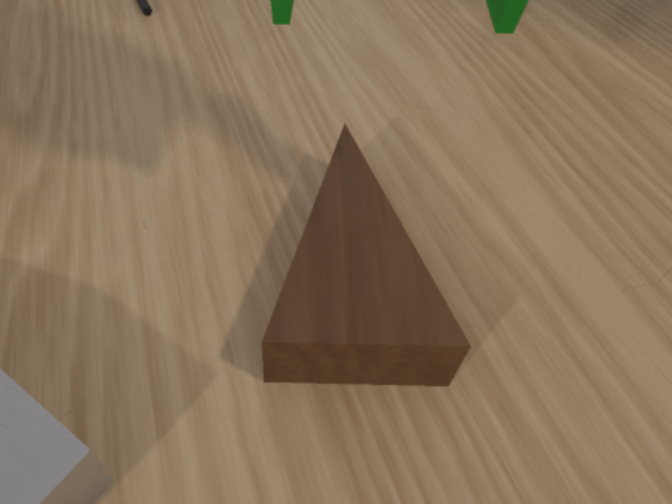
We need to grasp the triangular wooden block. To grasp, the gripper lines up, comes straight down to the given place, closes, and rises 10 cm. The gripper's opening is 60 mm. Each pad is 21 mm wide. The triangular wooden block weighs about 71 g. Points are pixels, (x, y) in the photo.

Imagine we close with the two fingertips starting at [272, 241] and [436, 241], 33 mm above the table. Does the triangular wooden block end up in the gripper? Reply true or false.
false
